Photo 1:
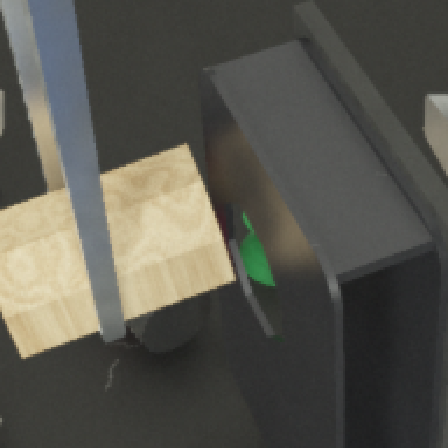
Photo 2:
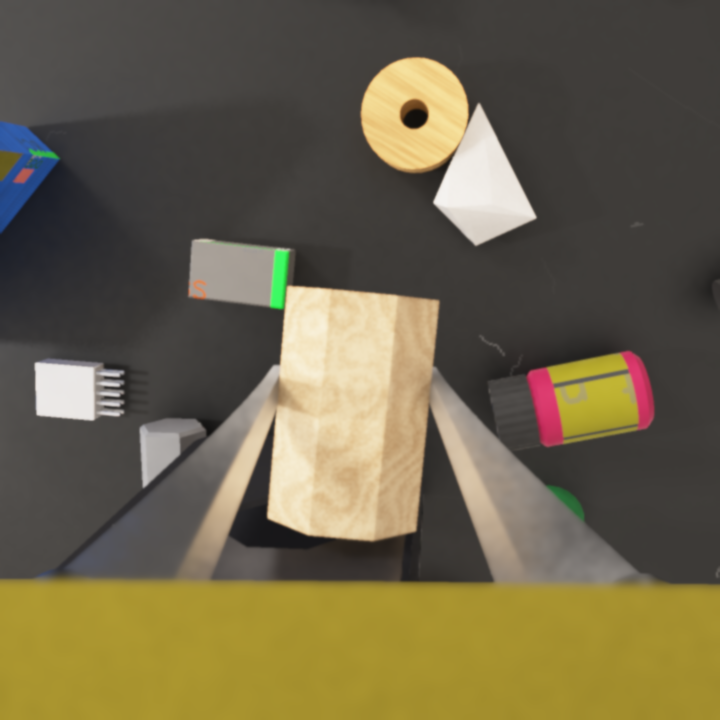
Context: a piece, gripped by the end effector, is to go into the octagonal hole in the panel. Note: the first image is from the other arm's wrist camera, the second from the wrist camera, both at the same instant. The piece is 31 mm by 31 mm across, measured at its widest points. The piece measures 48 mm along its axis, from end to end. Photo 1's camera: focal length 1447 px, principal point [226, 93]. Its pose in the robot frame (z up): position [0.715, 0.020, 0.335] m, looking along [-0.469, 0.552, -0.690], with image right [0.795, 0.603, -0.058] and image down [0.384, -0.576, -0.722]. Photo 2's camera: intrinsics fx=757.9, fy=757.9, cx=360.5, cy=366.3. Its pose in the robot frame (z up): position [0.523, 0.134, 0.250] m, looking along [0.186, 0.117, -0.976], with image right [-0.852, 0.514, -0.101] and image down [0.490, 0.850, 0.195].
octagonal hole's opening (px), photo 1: [253, 271]
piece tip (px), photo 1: [209, 212]
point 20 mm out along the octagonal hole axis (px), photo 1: [168, 302]
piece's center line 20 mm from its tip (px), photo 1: [124, 243]
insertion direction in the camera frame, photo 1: [0.92, -0.30, 0.24]
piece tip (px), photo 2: [342, 516]
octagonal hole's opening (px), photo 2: [291, 519]
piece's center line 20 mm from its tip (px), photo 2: [350, 425]
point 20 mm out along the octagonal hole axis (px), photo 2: [288, 435]
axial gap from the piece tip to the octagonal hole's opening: 4.5 mm
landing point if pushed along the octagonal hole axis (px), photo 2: [342, 535]
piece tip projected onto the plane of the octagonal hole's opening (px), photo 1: [228, 206]
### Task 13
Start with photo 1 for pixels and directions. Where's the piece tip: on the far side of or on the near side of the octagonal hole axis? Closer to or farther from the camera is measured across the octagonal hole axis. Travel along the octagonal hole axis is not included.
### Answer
far side
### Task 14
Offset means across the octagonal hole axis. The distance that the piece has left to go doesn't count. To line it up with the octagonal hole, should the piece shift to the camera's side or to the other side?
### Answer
the camera's side
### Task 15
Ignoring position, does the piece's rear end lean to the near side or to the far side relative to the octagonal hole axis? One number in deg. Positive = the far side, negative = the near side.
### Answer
9.0
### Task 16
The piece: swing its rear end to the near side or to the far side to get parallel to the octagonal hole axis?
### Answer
near side
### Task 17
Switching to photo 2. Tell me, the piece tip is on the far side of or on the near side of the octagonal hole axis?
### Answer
near side
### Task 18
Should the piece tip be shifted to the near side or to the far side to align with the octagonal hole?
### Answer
far side
